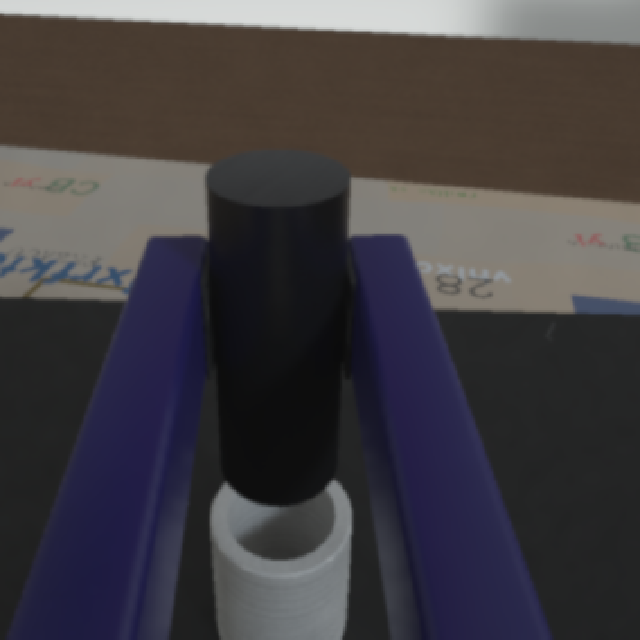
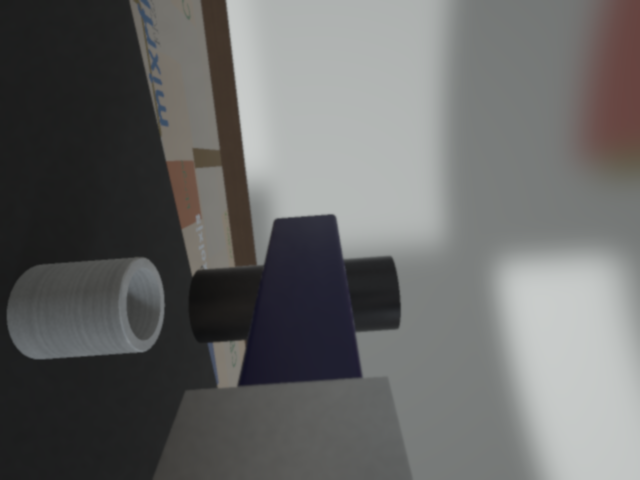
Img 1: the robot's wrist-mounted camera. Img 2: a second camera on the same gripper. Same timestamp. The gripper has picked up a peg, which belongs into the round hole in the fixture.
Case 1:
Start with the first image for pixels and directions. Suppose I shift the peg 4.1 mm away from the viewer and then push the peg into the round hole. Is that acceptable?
Yes. It's already straight, so go ahead.
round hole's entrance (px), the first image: (281, 512)
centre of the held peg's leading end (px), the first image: (279, 458)
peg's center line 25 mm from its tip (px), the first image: (278, 350)
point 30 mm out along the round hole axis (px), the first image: (280, 397)
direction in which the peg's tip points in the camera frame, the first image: [0.00, 0.90, 0.44]
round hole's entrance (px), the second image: (145, 303)
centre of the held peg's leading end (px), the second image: (201, 305)
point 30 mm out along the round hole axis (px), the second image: (240, 296)
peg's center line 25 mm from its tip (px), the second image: (284, 299)
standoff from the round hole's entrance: 18.9 mm
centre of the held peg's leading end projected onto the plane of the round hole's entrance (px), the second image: (139, 310)
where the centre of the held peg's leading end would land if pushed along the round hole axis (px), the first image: (279, 529)

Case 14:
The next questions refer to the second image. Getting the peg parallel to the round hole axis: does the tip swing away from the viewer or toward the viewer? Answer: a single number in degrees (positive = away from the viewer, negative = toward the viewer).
0
